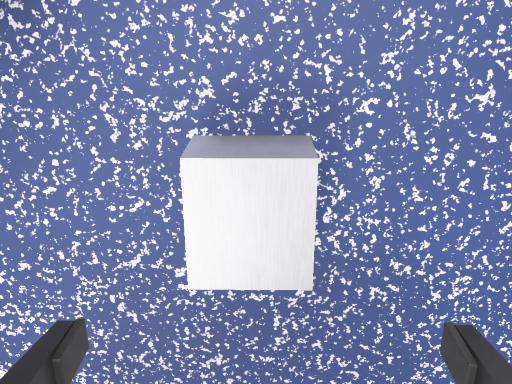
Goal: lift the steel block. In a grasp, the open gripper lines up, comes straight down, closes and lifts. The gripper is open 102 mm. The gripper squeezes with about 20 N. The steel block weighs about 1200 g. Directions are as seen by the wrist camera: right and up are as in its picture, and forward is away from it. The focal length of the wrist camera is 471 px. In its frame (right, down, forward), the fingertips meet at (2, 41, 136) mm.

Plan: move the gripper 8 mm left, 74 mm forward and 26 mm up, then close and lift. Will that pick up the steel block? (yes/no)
no

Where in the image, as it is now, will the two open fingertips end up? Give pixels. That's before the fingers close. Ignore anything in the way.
(129, 225) and (358, 227)
